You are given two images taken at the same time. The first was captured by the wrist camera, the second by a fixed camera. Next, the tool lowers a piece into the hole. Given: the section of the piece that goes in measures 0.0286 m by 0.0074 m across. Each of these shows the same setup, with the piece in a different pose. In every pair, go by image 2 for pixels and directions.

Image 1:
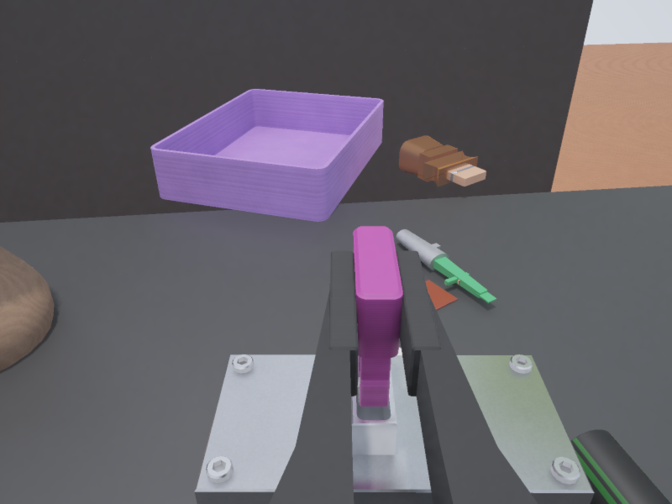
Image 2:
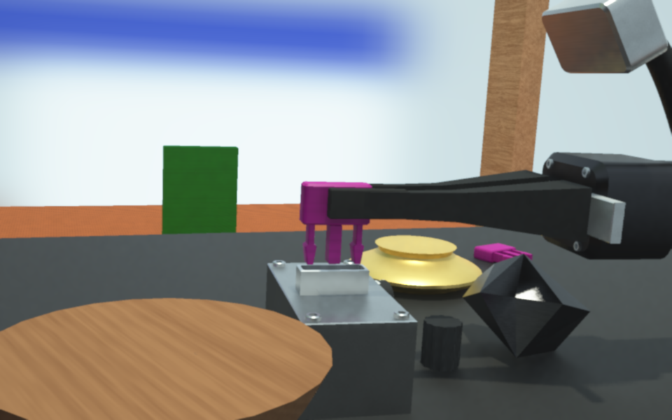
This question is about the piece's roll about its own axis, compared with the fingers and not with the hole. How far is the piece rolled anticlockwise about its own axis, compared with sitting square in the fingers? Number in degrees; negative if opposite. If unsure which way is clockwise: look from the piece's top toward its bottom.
0
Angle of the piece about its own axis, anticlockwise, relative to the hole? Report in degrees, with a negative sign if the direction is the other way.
0
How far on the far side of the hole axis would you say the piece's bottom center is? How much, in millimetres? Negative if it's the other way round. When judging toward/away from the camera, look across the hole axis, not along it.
-0.1
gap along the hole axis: 2.4 mm

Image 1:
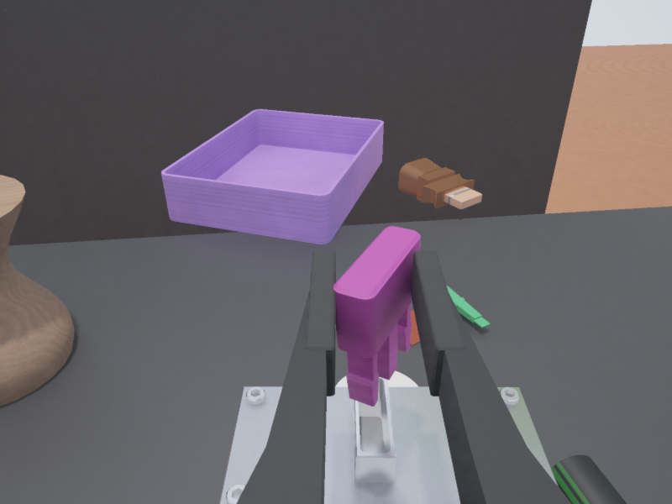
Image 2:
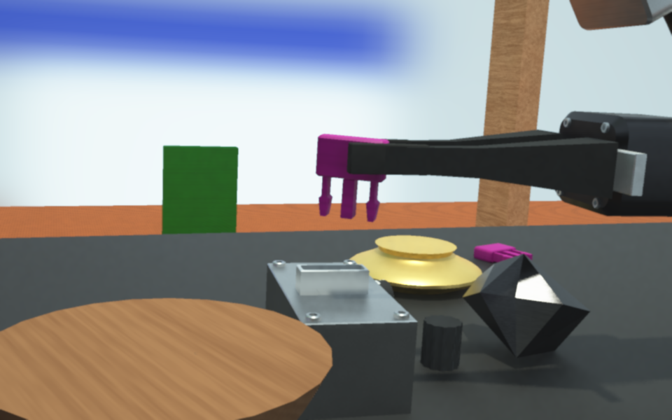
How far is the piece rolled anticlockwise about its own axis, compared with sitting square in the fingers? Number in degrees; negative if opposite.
-28
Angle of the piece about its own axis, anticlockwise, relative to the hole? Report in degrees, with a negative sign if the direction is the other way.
-28
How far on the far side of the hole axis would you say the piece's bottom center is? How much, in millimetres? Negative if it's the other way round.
2.7
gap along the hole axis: 23.9 mm

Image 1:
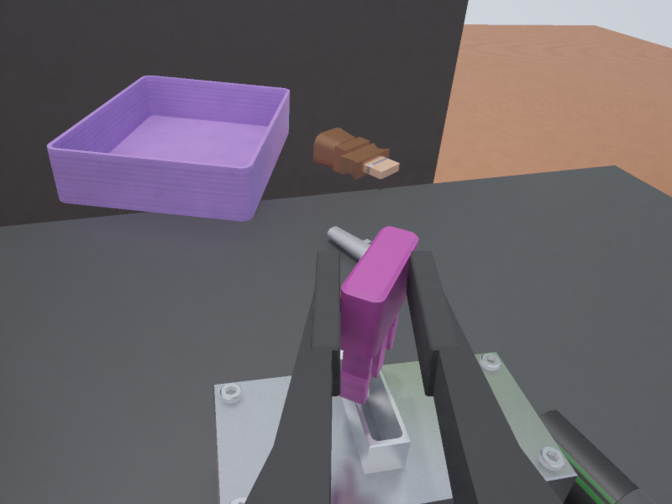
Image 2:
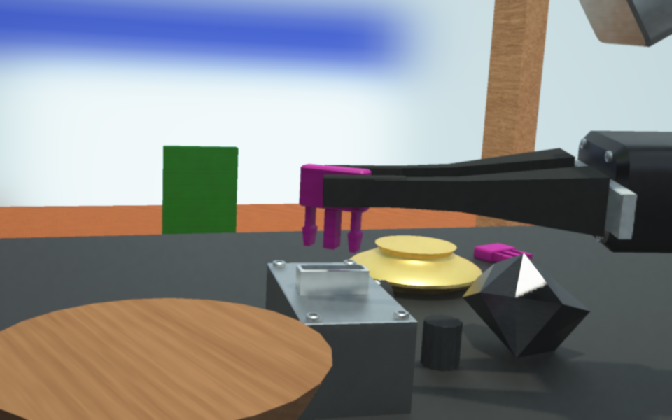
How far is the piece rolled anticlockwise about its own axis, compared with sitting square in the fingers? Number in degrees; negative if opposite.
-22
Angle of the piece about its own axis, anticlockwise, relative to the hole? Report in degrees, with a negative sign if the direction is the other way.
-36
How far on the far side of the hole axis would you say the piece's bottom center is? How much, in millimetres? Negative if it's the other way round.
-2.8
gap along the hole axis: 10.0 mm
